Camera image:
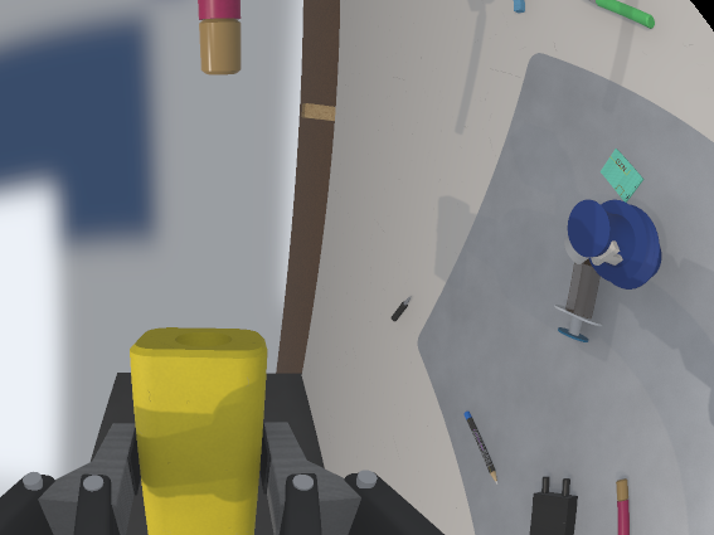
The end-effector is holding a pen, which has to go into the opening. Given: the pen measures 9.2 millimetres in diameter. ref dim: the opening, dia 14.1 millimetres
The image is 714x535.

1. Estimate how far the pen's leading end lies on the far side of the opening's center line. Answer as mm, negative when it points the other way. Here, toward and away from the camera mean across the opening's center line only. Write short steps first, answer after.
Leading end at (221, 73), opening at (203, 338)
Gap along the axis ≈ 65.7 mm
Pushed straight in, it lands at (218, 342)
Its miss has a component of 3.1 px towards the camera
Scale that way ≈ 1.06 px/mm
Offset = 3.1 / 1.06 = 2.9 mm
Final answer: -2.9
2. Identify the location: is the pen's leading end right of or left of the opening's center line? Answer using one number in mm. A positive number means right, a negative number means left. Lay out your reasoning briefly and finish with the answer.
Leading end at (221, 73), opening at (203, 338)
Gap along the axis ≈ 65.7 mm
Pushed straight in, it lands at (218, 342)
Its miss has a component of 14.5 px right
Scale that way ≈ 4.11 px/mm
Offset = 14.5 / 4.11 = 3.5 mm
Final answer: 3.5
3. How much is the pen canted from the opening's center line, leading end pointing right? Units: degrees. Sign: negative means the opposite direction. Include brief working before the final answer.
Leading end at (221, 73)
10 mm back along its center line: (220, 34)
If it were straight, that would be at (221, 39)
The difference has a component of 2.0 px left
At about 4.38 px/mm, that's 2.0 / 4.38 = 0.5 mm
Its tail end leans asin(0.5 / 10) = 3° that way, so its leading end points right
Final answer: 3
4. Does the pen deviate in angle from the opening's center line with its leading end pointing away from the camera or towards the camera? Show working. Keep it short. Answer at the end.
If it were straight, the pen would be seen about 116° from end-on
It's seen about 84° from end-on
Its tail end leans 116 - 84 = 32° towards the camera, so its leading end points away from the camera
Final answer: away
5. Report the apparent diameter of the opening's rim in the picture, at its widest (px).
57 px
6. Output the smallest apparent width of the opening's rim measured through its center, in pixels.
15 px
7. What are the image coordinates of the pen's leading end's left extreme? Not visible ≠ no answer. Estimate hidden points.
(205, 73)
